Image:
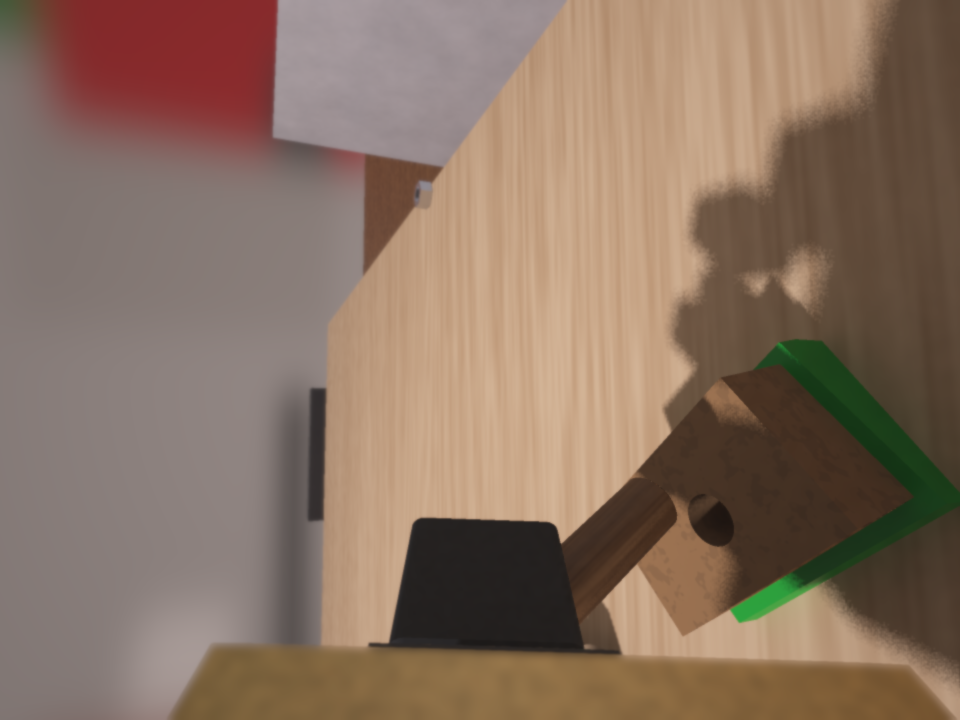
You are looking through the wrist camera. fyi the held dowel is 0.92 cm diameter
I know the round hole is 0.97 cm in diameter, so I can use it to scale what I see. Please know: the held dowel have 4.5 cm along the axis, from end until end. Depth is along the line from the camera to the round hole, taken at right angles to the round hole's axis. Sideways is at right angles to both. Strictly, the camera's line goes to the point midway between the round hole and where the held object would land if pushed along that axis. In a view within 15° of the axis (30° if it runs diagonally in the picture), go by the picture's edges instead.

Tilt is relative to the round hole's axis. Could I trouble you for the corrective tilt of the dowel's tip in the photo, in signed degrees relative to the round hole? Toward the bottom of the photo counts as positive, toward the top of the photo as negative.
+18°
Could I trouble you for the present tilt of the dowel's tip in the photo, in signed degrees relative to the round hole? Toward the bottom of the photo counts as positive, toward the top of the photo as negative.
-18°
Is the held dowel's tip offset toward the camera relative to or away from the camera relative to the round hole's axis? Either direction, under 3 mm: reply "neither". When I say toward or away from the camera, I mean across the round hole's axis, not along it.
toward
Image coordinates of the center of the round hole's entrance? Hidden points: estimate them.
(710, 520)
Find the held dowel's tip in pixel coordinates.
(652, 500)
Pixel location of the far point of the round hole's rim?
(691, 526)
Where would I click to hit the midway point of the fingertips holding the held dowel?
(480, 626)
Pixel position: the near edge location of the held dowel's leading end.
(668, 494)
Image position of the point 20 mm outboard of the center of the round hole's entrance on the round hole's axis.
(632, 553)
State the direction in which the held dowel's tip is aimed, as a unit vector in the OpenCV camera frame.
[0.74, -0.45, 0.49]
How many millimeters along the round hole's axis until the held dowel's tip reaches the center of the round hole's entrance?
19 mm
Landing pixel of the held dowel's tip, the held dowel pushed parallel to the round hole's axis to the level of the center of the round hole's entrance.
(726, 473)
